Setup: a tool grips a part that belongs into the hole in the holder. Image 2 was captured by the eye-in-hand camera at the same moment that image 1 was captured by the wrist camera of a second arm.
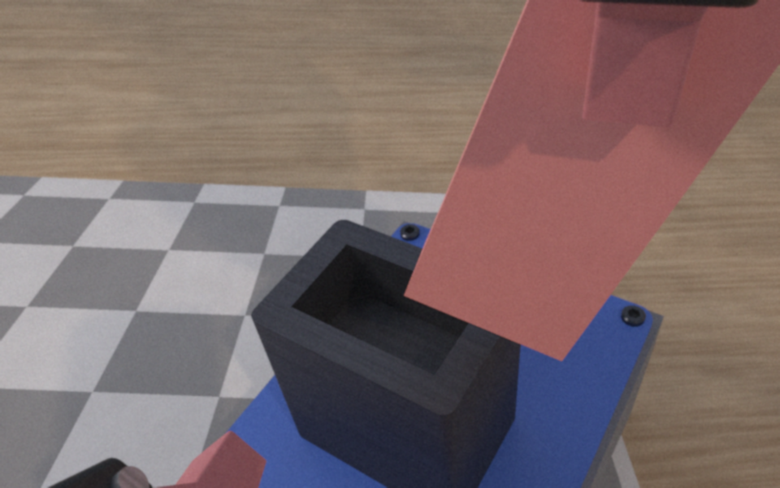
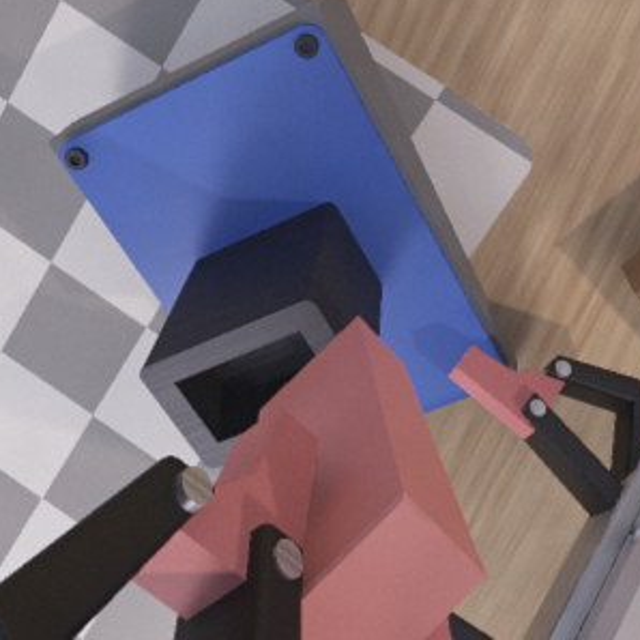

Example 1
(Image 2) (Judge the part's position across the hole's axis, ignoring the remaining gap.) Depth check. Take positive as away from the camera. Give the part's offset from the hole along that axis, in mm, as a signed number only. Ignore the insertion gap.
-16
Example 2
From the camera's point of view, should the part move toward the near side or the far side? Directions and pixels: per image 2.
Toward the far side.
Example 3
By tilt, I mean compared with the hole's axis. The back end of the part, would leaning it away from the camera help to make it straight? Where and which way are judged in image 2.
Yes
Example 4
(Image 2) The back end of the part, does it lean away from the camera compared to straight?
No
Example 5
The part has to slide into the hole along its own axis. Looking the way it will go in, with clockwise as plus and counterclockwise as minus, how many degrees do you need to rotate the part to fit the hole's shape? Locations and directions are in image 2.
+15.5°
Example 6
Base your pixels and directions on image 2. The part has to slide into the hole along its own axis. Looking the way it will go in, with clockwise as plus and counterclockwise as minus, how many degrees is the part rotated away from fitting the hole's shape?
-15.5°
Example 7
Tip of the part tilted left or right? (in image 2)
Left
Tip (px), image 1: [488, 301]
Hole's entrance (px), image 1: [386, 303]
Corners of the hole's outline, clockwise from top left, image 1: [346, 244], [484, 299], [434, 375], [290, 306]
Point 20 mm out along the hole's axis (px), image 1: [375, 237]
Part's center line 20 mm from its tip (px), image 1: [531, 223]
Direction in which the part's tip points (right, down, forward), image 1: [-0.27, 0.71, 0.65]
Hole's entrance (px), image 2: [257, 389]
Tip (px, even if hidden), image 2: [332, 385]
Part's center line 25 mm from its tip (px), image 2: [337, 432]
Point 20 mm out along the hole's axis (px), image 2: [240, 450]
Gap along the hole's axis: 12 mm
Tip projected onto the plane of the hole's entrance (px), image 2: [337, 351]
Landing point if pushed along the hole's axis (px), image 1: [487, 340]
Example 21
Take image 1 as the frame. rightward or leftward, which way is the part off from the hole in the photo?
rightward
